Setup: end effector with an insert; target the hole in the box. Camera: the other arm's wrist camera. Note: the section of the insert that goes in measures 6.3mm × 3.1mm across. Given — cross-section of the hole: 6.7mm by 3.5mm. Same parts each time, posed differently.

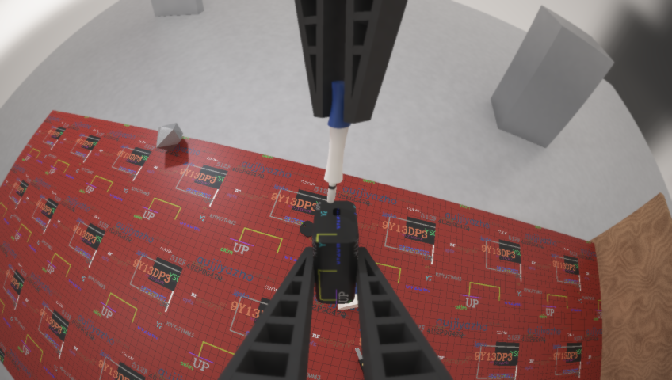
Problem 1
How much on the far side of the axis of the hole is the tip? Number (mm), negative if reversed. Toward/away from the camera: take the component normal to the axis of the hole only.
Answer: 3
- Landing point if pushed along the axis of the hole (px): x=331, y=208
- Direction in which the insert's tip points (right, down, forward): [-0.10, 0.88, 0.47]

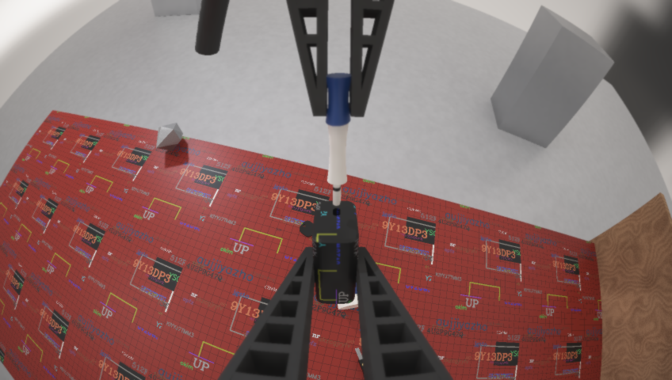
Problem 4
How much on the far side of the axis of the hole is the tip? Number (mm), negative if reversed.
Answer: -5
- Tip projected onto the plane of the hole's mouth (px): x=336, y=218
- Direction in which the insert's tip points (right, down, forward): [-0.01, 0.86, 0.51]

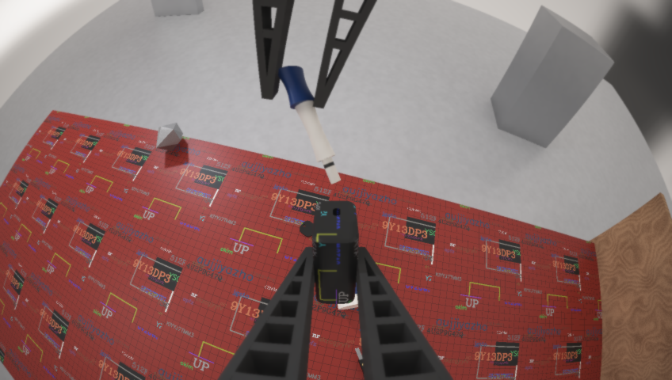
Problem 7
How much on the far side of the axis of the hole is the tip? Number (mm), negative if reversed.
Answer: -3
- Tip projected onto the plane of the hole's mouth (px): x=336, y=215
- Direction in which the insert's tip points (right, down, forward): [0.38, 0.92, 0.09]

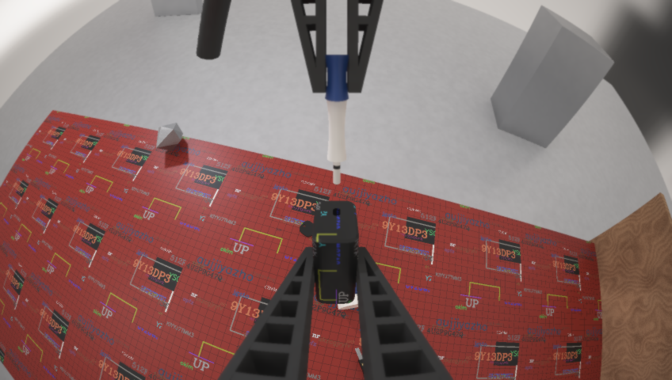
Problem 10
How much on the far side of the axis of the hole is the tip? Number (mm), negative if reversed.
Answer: 0
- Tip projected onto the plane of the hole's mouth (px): x=336, y=211
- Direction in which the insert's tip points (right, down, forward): [0.00, 0.87, 0.48]

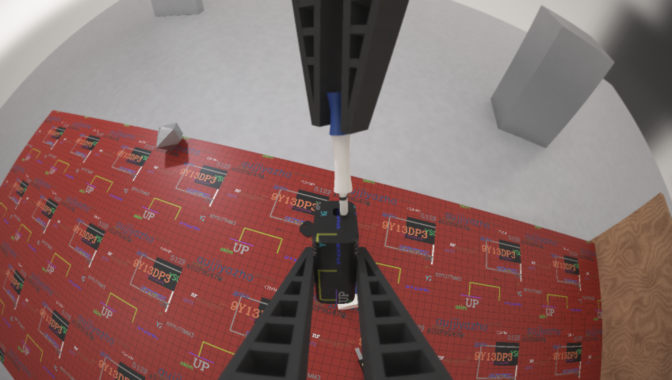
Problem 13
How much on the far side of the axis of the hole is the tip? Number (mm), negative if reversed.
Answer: -2
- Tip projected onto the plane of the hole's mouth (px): x=344, y=213
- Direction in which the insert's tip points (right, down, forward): [0.05, 0.94, 0.33]

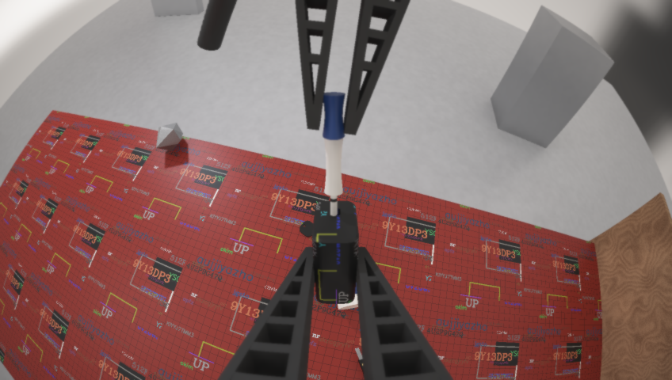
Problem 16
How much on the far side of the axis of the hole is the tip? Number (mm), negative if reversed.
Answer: -1
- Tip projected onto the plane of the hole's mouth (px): x=333, y=213
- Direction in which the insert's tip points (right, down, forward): [0.00, 0.90, 0.43]

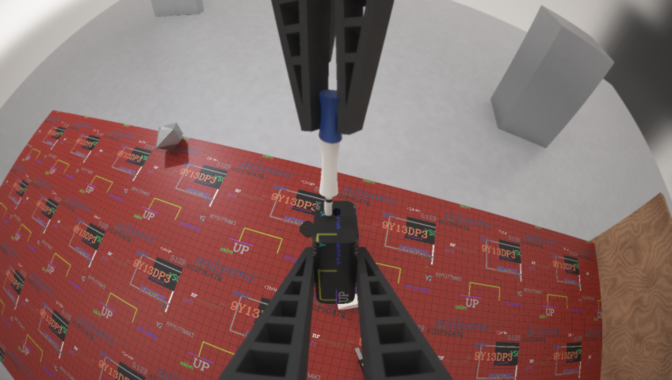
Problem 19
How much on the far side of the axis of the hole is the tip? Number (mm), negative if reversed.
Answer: -2
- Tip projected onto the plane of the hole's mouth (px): x=328, y=214
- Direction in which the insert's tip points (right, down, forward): [-0.04, 0.86, 0.51]

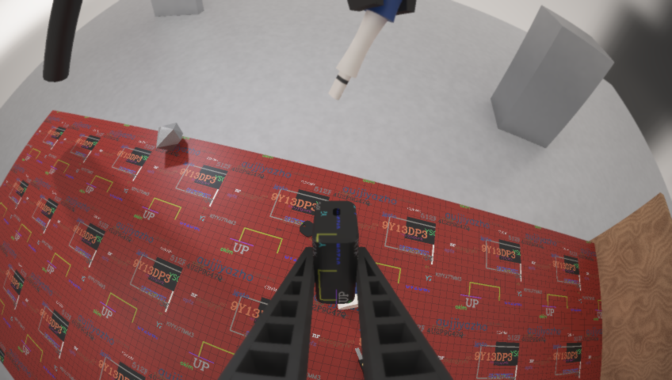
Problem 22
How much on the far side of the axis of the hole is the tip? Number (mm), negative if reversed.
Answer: 1
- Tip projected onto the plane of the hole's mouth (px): x=333, y=210
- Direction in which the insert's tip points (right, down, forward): [-0.44, 0.74, 0.51]
